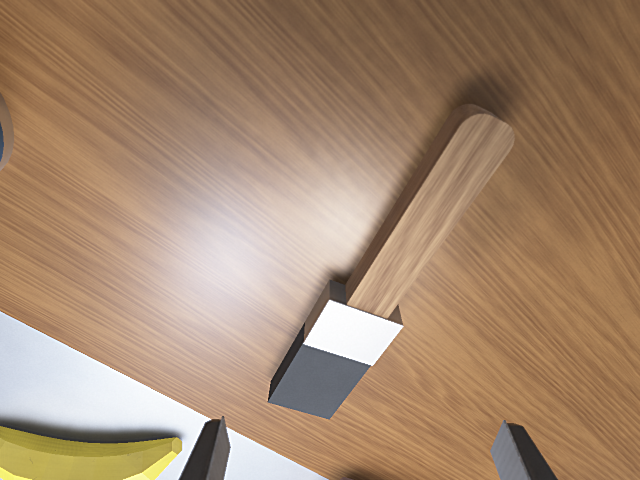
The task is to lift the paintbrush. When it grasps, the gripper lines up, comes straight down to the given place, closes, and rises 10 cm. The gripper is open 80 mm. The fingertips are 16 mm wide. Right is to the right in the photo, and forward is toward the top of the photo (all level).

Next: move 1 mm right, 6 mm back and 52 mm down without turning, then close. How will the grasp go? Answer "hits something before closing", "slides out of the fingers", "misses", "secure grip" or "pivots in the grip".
secure grip

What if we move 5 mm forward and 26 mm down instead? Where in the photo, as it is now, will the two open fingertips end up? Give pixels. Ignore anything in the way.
(242, 351) and (471, 354)

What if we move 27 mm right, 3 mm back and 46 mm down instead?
(319, 328) and (519, 330)

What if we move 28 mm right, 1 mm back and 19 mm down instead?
(321, 380) and (556, 383)
